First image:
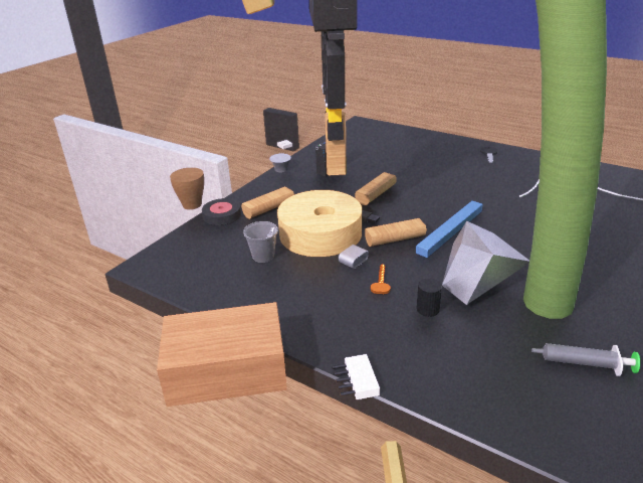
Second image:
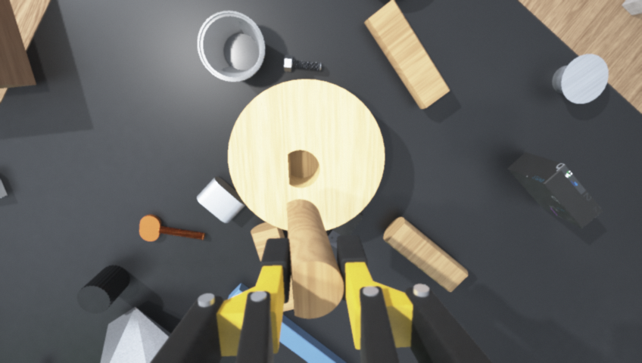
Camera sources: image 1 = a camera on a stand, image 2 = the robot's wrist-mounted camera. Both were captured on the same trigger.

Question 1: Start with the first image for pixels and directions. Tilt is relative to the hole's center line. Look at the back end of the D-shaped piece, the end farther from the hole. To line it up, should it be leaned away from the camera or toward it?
Toward it

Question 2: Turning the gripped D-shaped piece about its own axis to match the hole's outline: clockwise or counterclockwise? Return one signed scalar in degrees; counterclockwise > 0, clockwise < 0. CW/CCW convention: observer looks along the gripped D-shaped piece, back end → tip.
0

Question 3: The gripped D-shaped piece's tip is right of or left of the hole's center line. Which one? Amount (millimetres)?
Right, 16 mm
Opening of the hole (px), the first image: (324, 211)
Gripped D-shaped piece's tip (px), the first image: (336, 172)
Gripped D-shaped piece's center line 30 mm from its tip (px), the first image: (336, 148)
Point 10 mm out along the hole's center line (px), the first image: (324, 204)
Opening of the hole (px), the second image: (300, 169)
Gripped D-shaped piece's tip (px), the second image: (299, 219)
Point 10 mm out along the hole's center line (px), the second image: (300, 172)
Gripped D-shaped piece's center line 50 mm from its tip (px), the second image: (307, 263)
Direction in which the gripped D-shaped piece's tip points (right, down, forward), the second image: [-0.13, -0.27, 0.95]
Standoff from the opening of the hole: 51 mm
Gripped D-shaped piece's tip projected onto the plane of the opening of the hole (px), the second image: (301, 192)
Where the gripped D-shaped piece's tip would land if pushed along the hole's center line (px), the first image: (337, 210)
